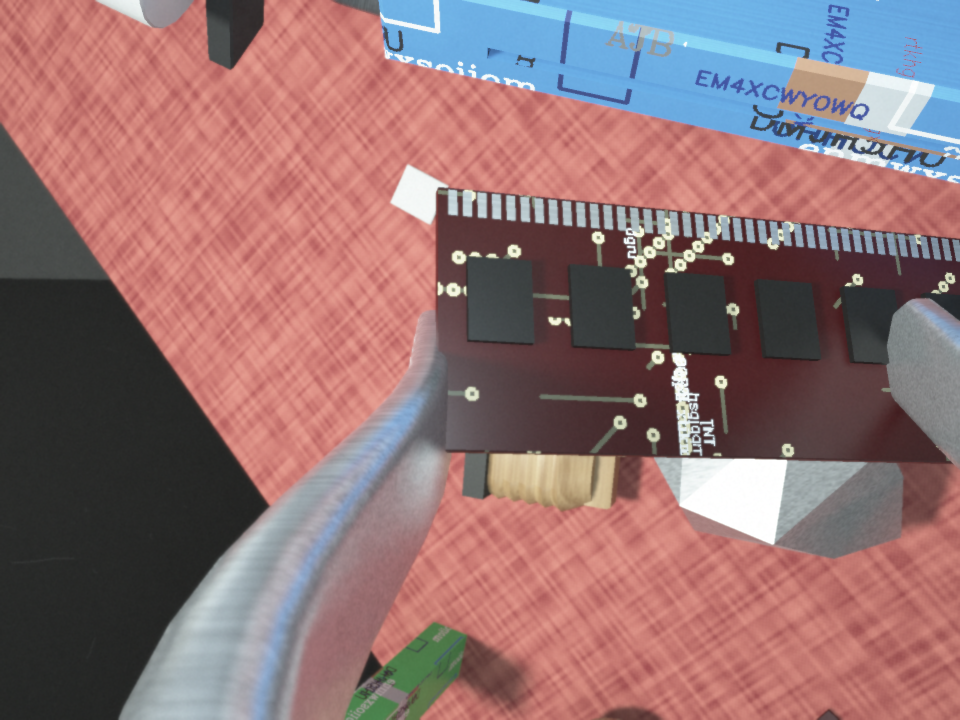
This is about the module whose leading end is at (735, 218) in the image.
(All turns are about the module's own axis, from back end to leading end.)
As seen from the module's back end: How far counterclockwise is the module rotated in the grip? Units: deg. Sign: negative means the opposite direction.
-16
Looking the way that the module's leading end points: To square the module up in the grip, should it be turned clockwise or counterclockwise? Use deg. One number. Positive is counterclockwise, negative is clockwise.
16
